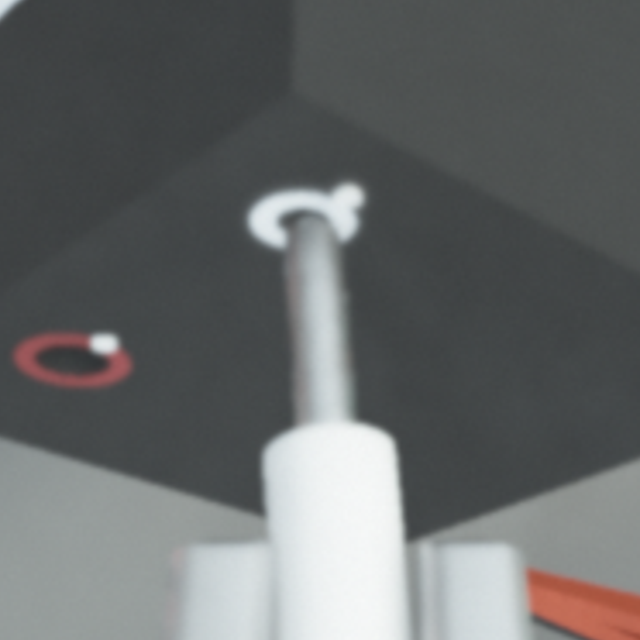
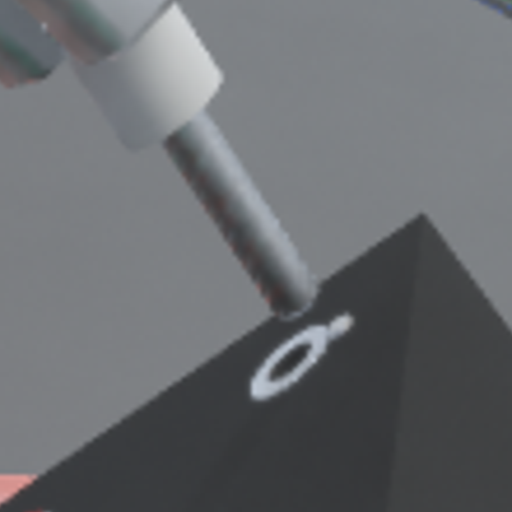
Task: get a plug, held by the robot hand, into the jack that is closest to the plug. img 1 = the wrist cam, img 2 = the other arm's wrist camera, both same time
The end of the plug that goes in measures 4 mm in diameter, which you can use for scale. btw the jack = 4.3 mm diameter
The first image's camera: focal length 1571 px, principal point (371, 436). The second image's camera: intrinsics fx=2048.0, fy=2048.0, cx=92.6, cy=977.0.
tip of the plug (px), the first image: (311, 229)
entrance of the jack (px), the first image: (303, 221)
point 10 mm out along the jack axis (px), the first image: (300, 342)
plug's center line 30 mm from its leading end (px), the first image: (342, 625)
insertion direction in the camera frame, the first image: [0.00, -0.92, 0.40]
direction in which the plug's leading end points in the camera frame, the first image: [-0.08, -0.89, 0.45]
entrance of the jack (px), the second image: (289, 362)
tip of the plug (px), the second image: (301, 306)
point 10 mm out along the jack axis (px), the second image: (210, 265)
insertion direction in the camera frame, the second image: [0.65, 0.60, 0.47]
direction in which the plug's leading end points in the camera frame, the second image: [0.58, 0.62, 0.54]
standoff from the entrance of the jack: 2.7 mm
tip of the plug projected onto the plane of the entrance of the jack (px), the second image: (321, 331)
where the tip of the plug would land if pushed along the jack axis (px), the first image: (311, 197)
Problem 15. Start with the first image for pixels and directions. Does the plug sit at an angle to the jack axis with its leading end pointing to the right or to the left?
left
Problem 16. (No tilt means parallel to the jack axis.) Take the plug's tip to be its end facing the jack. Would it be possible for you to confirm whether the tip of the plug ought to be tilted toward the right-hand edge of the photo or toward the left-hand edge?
It ought to be tilted toward the right-hand edge.
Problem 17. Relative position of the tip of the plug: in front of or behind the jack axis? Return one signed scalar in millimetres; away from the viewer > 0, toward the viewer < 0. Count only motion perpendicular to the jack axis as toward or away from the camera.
-3.3
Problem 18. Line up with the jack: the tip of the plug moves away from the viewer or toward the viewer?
away
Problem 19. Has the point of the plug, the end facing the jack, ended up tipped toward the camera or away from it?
Away from it
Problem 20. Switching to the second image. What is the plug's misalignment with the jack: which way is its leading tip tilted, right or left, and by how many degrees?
Left, 5 degrees
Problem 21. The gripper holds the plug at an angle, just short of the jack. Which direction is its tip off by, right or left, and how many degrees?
Left, 5 degrees
